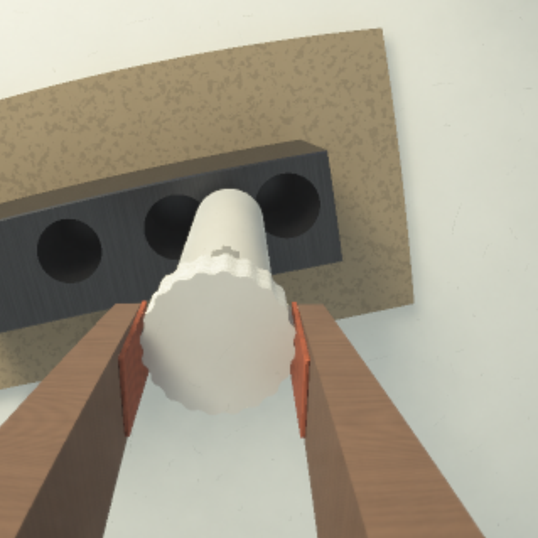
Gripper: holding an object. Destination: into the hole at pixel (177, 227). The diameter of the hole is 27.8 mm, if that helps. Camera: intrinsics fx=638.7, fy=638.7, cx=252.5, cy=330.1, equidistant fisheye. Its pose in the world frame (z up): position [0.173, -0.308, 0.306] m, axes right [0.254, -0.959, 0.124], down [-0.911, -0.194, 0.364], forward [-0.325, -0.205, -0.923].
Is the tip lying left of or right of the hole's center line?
Right
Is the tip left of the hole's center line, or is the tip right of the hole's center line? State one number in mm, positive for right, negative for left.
20.6
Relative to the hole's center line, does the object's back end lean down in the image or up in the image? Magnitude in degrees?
0 deg
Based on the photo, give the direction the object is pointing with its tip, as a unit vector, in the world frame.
[0.04, -0.10, -0.99]
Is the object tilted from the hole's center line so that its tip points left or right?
Right
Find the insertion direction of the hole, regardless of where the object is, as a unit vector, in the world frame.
[0.00, 0.00, -1.00]
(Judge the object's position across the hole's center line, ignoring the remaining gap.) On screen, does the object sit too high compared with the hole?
Yes
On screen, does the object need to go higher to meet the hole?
No
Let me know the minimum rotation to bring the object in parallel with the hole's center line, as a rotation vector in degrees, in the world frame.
[6, 2, 0]
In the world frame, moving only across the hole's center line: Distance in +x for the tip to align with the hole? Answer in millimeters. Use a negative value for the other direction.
-8.9
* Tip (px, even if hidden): (229, 221)
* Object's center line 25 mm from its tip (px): (227, 236)
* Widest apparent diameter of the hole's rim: 67 px
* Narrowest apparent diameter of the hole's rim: 65 px
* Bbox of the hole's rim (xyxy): [144, 194, 211, 260]
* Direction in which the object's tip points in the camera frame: [-0.02, -0.37, 0.93]
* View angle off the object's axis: 12 deg
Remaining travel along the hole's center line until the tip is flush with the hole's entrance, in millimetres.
Hard to tell from nearly end-on: about 0 to 19 mm. A look from the side would settle it.
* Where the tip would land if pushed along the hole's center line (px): (227, 217)
